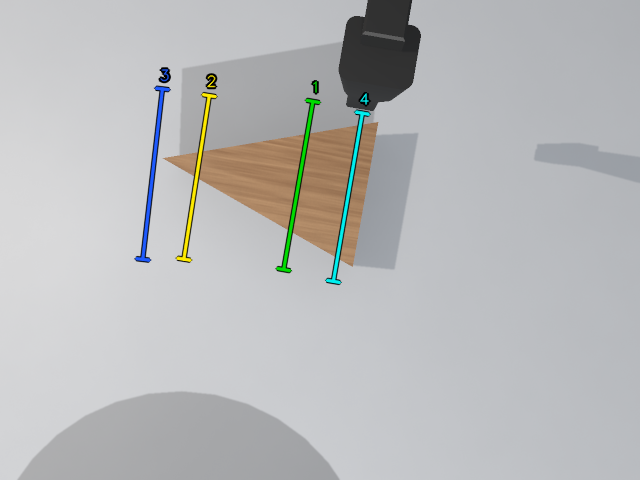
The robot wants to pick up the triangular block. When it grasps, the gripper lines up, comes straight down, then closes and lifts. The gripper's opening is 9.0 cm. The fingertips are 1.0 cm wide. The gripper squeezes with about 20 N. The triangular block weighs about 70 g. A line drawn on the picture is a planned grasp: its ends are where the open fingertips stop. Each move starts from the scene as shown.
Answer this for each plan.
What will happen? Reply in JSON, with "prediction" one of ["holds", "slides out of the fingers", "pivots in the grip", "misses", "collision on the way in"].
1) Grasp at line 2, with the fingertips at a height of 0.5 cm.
{"prediction": "holds"}
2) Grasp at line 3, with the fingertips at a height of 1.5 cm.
{"prediction": "misses"}
